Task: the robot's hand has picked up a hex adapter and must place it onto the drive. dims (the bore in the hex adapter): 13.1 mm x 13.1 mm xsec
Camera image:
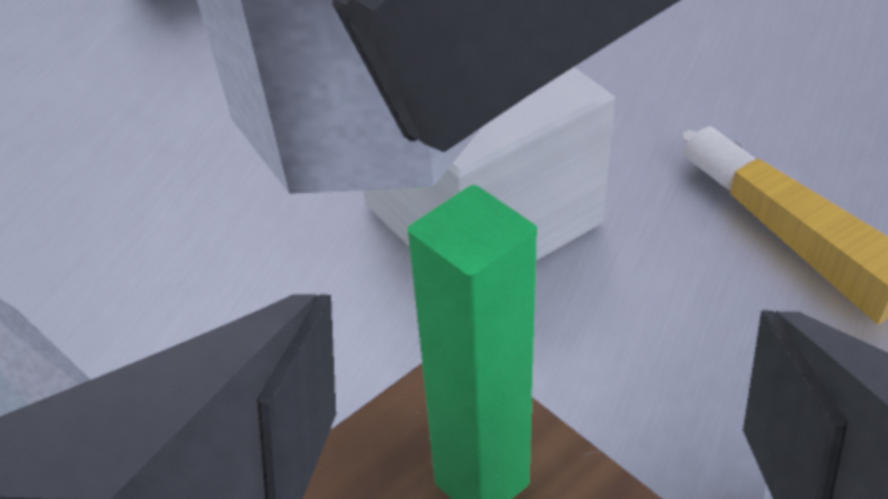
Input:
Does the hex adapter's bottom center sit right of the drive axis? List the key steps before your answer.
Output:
Bottom at (366, 114), drive at (472, 228)
Gap along the axis ≈ 25.4 mm
Pushed straight on, it lands at (389, 283)
Its miss has a component of 87.3 px left
Scale that way ≈ 7.76 px/mm
Offset = 87.3 / 7.76 = 11.2 mm
Answer: No

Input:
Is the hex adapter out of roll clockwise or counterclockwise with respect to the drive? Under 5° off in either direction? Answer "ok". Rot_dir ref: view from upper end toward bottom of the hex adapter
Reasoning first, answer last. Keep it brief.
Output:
Across its bottom, its midline runs from (270, 84) to (468, 146)
Matched to the drive, that would run from (294, 67) to (445, 166)
So it's rolled about 18° counterclockwise
Answer: Counterclockwise

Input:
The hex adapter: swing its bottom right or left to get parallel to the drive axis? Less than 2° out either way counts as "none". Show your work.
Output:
Bottom at (366, 114)
10 mm back along its center line: (352, 28)
If it were straight, that would be at (354, 28)
The difference has a component of 2.0 px left
At about 10.26 px/mm, that's 2.0 / 10.26 = 0.2 mm
Its upper end leans asin(0.2 / 10) = 1° that way, so its bottom points right
Answer: none

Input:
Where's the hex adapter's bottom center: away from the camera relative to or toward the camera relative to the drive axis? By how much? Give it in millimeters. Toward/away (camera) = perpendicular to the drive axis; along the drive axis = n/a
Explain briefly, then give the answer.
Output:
Bottom at (366, 114), drive at (472, 228)
Gap along the axis ≈ 25.4 mm
Pushed straight on, it lands at (389, 283)
Its miss has a component of 49.2 px toward the camera
Scale that way ≈ 5.48 px/mm
Offset = 49.2 / 5.48 = 9.0 mm
Answer: Toward, 9.0 mm

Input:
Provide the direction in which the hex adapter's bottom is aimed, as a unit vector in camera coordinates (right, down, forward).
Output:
[0.04, 0.58, 0.81]

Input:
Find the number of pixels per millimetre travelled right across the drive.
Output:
7.6

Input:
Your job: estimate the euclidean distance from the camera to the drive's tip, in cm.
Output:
13.6 cm
